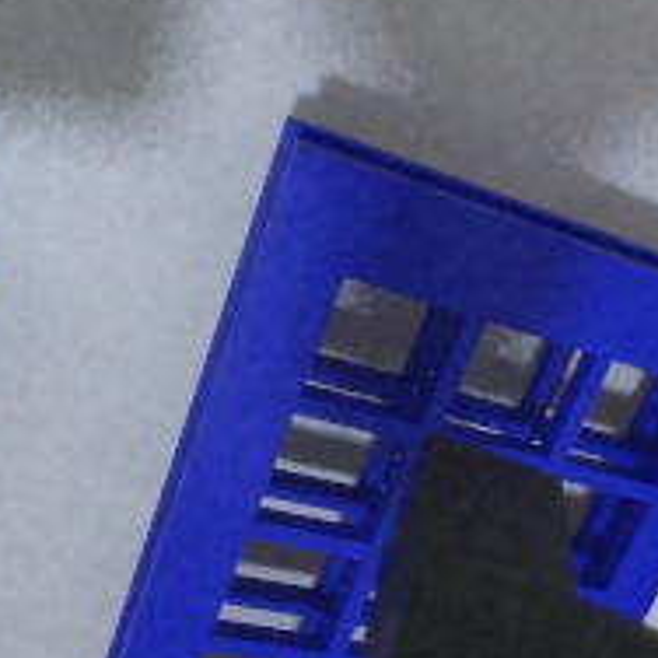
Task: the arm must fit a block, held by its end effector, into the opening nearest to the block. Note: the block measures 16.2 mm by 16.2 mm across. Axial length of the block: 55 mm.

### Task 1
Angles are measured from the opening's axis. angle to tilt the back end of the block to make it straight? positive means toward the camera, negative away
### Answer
-10°
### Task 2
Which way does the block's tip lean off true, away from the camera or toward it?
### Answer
Away
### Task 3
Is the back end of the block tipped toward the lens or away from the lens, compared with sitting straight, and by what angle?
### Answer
Toward the lens, 10°
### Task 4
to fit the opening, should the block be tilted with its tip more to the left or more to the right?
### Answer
left
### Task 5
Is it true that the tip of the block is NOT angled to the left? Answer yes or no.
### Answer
yes
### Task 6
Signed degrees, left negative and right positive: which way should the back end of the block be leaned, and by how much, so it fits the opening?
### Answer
+11°
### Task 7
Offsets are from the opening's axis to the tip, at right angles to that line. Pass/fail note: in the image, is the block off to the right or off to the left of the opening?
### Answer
Off to the right
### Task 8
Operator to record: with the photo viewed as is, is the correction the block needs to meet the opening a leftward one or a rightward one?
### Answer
Leftward
